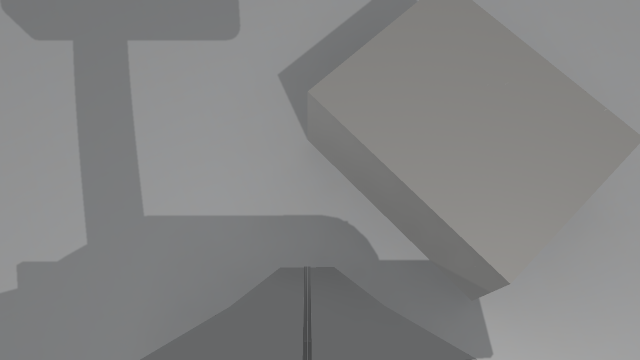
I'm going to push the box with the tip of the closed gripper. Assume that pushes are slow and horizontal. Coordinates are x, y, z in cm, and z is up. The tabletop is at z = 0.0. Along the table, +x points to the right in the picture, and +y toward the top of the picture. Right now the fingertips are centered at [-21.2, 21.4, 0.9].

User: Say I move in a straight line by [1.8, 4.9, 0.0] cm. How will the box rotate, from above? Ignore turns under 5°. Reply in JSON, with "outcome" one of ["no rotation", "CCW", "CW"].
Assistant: {"outcome": "CW"}

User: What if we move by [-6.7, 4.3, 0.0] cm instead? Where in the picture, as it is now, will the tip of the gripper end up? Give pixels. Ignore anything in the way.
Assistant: [83, 144]

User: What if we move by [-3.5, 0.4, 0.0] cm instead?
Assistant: [181, 275]
